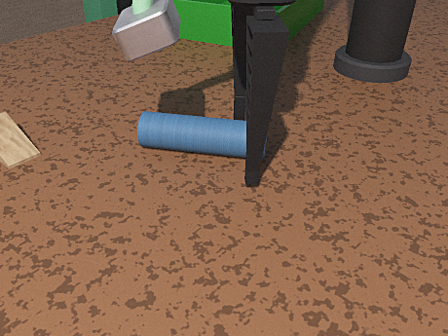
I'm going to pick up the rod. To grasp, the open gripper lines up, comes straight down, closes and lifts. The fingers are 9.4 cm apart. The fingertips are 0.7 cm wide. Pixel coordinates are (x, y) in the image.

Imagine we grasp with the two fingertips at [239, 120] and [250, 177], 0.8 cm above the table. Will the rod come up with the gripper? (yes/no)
yes
